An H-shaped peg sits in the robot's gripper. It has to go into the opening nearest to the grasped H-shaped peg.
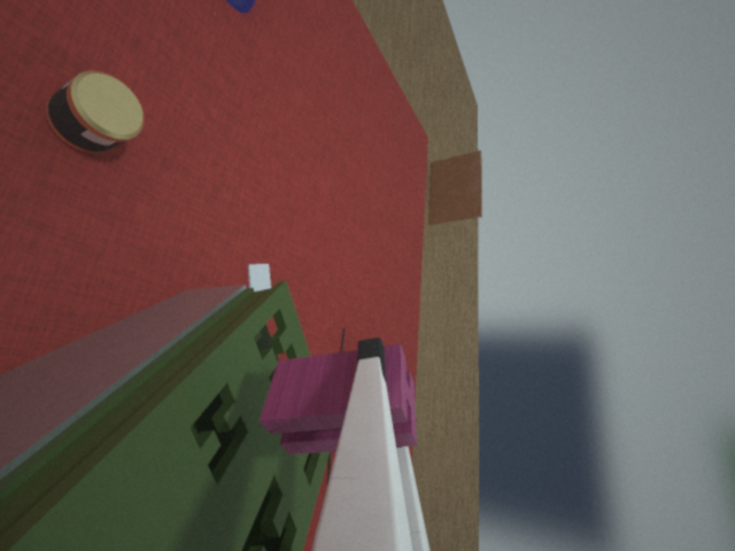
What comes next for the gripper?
Roll the H-shaped peg 21° clockwise, as seen from its back end. Move the H-shaped peg 5.9 mm down in the image and 5.2 mm toward the camera. Then slide it straight in.
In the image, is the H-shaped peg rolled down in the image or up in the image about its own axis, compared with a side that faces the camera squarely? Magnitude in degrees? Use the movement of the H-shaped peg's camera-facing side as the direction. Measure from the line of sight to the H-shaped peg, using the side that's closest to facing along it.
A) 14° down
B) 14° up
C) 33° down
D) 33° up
D
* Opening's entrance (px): (223, 430)
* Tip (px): (283, 406)
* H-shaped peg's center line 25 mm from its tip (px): (341, 400)
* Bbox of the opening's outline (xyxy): [191, 386, 248, 478]
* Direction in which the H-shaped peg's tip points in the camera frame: [-0.96, 0.18, 0.22]
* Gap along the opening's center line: 23.8 mm
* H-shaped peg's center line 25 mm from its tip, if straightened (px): (342, 399)
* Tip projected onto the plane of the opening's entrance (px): (231, 413)
